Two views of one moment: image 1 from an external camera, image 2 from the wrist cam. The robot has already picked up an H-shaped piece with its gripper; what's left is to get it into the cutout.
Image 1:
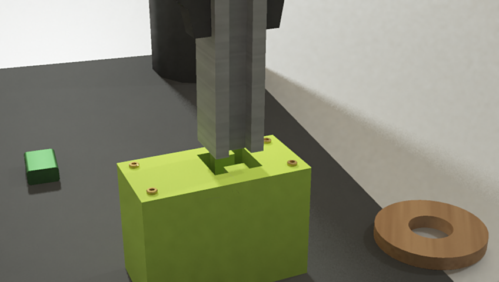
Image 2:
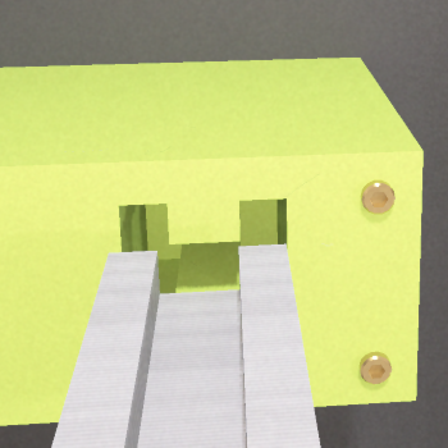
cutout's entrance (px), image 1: (229,160)
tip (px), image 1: (230,145)
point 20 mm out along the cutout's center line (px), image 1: (228,113)
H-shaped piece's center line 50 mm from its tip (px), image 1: (230,18)
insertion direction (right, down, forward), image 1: [0.00, 0.91, 0.41]
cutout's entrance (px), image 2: (206,278)
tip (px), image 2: (201,327)
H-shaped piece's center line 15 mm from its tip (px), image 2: (197,415)
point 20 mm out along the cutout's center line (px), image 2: (199,380)
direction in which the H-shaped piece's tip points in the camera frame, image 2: [-0.09, -0.23, 0.97]
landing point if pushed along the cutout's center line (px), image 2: (203,293)
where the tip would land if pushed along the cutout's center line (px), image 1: (230,162)
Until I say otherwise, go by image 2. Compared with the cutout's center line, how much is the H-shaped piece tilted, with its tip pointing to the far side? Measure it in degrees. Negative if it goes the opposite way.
0
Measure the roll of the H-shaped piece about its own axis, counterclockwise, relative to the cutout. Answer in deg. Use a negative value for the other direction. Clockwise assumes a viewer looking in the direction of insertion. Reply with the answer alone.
0
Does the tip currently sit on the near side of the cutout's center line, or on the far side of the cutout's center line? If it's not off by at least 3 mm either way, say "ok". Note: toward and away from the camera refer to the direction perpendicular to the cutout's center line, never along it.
ok
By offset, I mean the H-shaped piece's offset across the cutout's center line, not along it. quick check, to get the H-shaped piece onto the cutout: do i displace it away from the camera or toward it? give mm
toward the camera, 2.1 mm
